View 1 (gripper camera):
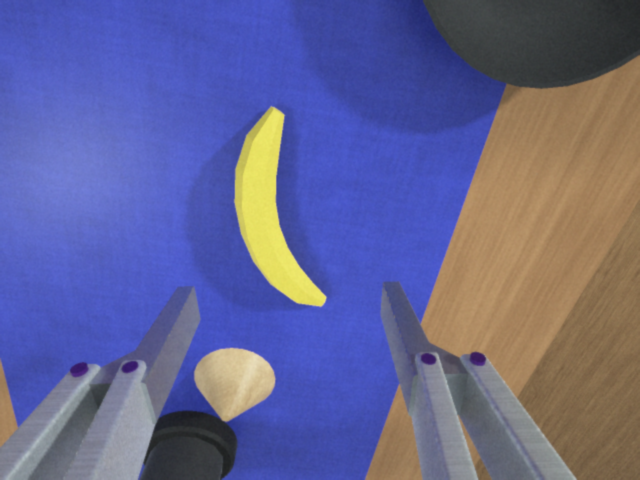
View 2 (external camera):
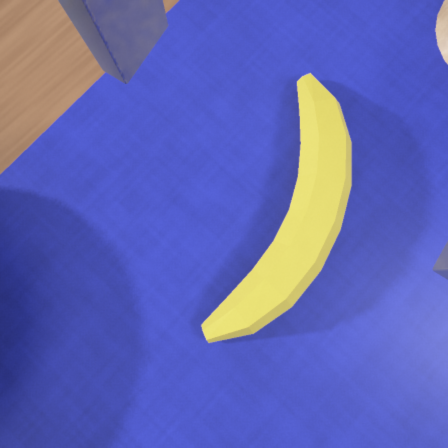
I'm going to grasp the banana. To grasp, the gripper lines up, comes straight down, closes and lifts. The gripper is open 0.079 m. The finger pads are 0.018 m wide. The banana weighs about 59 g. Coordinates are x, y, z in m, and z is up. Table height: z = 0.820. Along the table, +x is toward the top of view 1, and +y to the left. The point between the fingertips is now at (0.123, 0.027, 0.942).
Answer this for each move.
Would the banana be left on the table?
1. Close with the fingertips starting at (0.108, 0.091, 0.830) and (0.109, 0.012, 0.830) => No.
